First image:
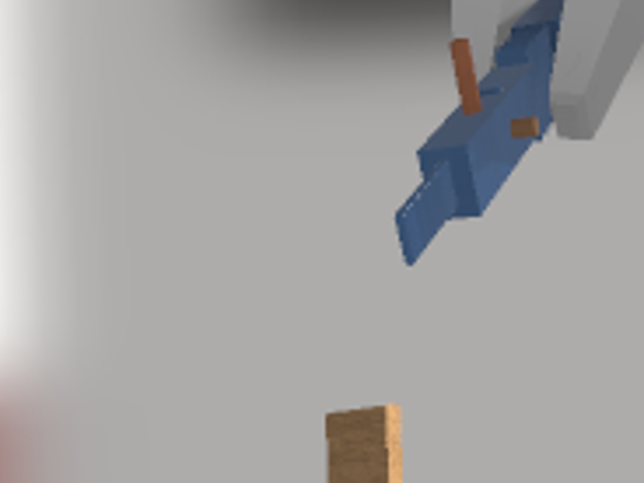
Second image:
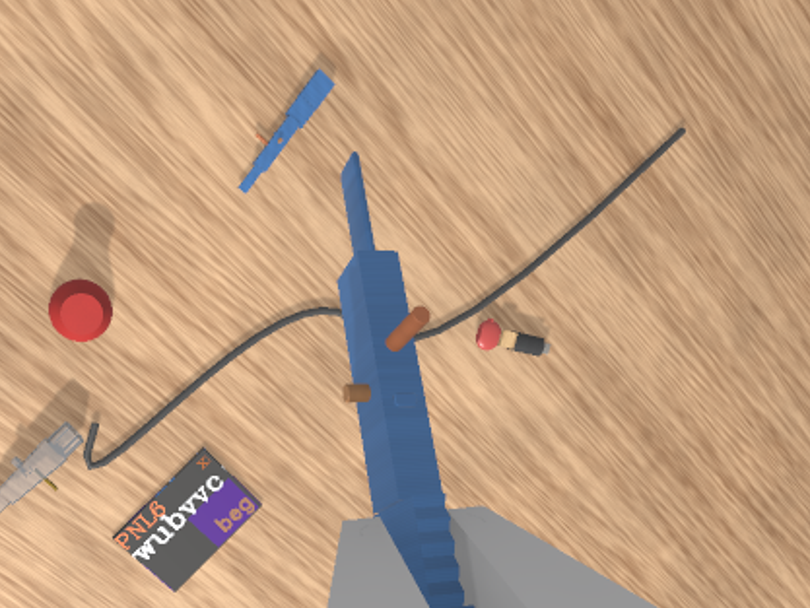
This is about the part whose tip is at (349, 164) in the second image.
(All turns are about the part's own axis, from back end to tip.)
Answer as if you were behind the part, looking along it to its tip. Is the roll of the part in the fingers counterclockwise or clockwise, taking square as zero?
clockwise
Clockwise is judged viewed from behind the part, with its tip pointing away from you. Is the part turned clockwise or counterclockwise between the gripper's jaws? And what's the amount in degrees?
14° clockwise
